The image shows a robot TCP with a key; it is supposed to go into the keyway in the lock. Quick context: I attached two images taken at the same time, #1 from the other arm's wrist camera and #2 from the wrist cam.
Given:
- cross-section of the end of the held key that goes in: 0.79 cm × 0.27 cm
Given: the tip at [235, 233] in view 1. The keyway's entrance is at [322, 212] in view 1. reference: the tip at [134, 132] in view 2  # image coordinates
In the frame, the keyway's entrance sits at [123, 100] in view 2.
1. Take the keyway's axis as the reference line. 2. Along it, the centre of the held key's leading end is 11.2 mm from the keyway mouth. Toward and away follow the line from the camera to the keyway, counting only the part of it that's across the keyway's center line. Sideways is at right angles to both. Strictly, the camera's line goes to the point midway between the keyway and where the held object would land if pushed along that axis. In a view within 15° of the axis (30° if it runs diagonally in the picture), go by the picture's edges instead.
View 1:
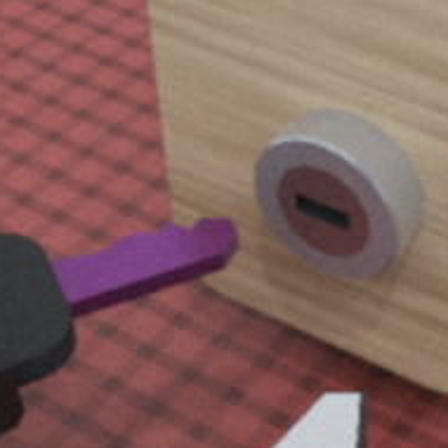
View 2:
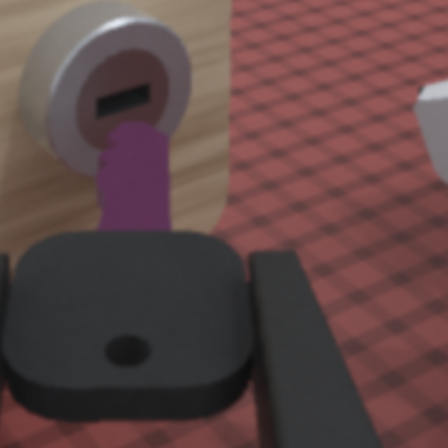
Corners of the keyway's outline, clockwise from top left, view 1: [295, 192], [350, 214], [350, 232], [296, 209]
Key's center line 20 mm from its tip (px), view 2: [131, 236]
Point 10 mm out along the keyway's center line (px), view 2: [168, 132]
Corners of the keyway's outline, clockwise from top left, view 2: [95, 98], [150, 81], [150, 102], [96, 119]
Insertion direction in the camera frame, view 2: [-0.56, -0.33, 0.76]
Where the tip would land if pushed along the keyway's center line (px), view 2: [84, 95]
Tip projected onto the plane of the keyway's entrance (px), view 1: [286, 183]
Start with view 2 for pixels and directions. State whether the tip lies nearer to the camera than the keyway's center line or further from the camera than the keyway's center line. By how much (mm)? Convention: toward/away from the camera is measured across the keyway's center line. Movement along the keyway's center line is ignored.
5.4 mm nearer
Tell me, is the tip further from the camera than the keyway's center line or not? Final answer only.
No
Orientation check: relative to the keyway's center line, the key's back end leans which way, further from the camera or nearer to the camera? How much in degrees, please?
23.1° nearer
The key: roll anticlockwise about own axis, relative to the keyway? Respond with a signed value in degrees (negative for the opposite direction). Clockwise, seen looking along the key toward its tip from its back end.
0.0
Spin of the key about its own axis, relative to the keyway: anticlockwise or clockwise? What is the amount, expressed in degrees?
0.0°
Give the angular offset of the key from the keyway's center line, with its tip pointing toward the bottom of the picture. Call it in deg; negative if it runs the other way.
-24.6
